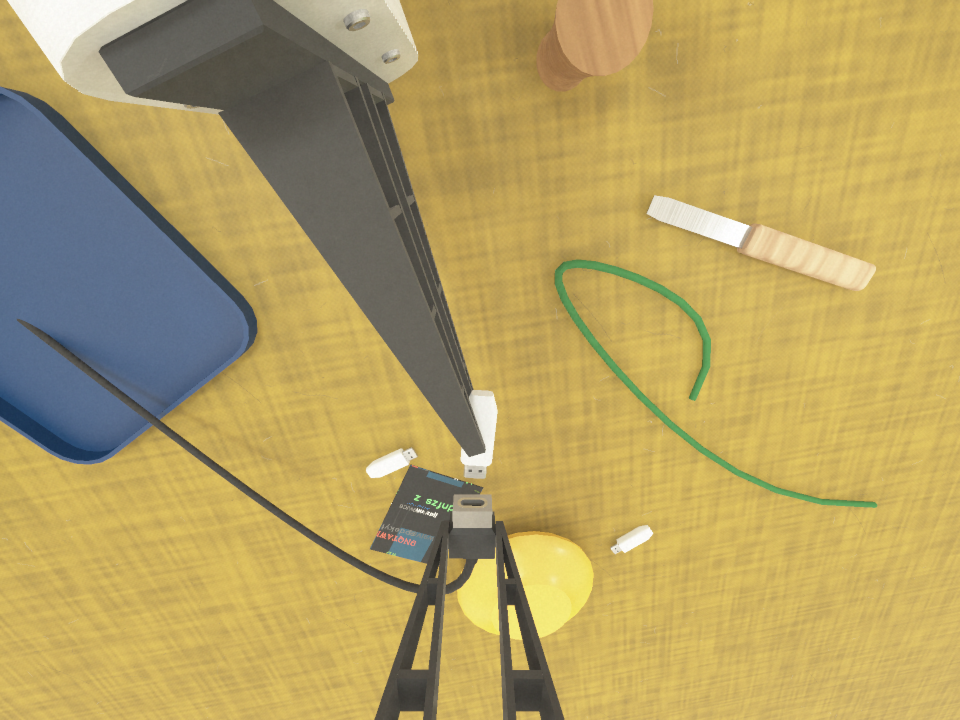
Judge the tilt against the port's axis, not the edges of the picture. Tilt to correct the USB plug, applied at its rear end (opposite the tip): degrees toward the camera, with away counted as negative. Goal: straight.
4.4°

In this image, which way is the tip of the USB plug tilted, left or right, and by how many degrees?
Left, 3.9 degrees

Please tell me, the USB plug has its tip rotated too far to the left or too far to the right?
Too far to the left.

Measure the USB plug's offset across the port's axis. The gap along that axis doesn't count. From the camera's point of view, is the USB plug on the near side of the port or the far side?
The far side.

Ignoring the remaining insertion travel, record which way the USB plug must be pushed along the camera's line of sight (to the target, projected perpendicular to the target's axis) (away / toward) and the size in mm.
Toward, 3.7 mm

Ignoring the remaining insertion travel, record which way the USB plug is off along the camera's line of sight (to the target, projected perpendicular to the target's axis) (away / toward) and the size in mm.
Away, 3.7 mm
